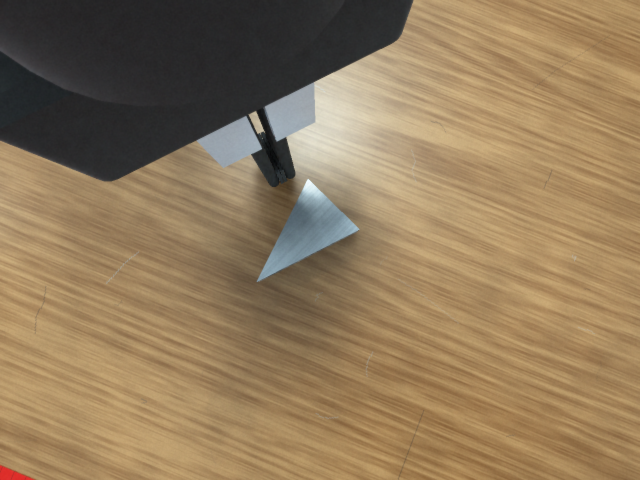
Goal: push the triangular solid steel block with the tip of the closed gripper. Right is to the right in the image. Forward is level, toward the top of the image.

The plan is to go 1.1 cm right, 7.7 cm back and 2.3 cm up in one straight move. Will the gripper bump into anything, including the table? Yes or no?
Yes
